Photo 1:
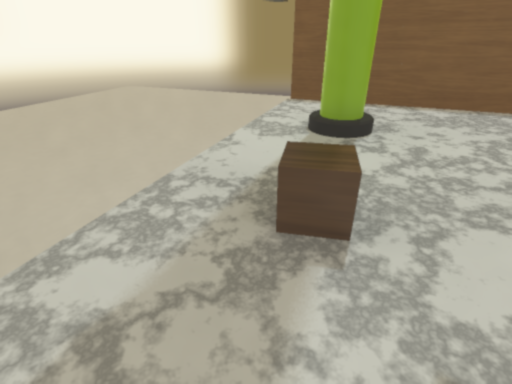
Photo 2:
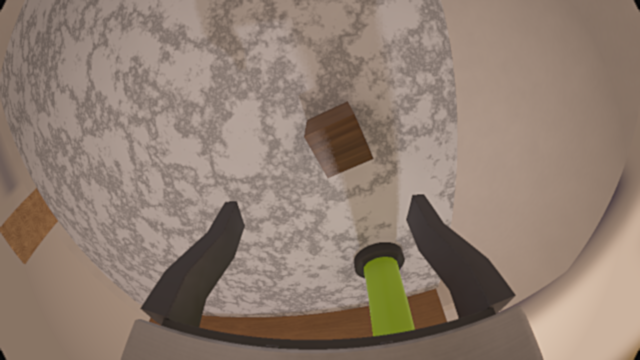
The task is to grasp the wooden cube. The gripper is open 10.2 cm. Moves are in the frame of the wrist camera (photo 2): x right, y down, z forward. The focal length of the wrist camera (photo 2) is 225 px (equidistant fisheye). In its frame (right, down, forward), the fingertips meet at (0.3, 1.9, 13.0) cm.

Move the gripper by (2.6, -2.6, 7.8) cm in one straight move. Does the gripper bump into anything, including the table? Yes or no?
No

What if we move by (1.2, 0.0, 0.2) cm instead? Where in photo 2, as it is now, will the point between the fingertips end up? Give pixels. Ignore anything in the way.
(345, 212)
